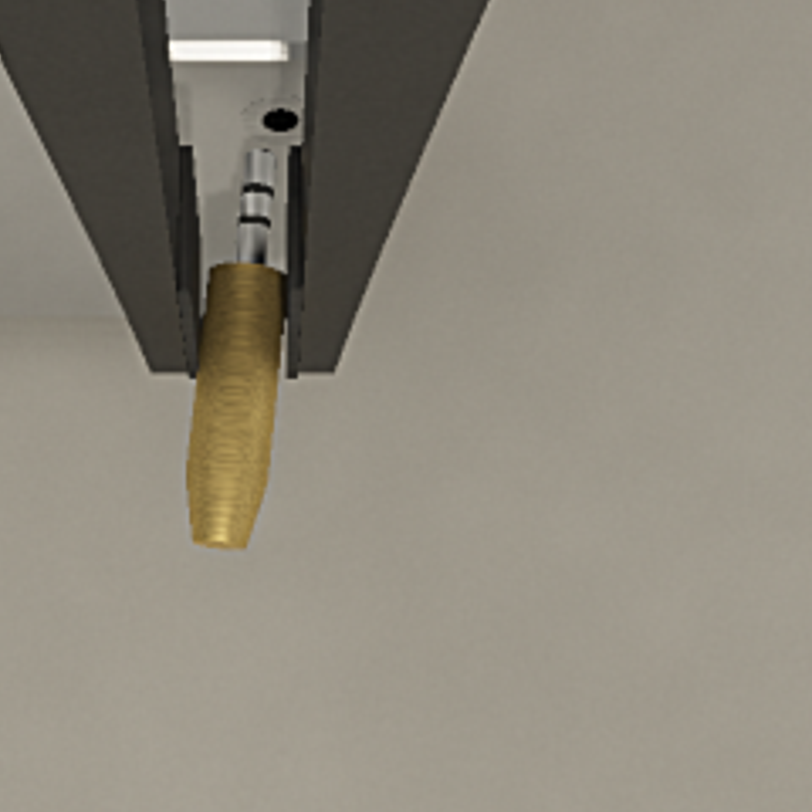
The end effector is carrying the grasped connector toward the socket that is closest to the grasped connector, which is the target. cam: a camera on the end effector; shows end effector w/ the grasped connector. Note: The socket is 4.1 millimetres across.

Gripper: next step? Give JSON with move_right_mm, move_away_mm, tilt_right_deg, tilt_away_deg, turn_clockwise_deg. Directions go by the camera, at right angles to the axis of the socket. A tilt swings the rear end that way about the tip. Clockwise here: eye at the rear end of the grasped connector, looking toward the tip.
{"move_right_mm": 2.0, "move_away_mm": -1.2, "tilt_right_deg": 6, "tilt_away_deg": -14, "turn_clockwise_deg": 0}
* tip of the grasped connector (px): [262, 152]
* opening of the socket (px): [280, 120]
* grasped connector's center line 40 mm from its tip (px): [222, 514]
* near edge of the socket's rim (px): [280, 108]
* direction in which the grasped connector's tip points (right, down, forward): [0.10, -0.97, 0.20]
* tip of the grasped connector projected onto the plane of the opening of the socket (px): [262, 126]
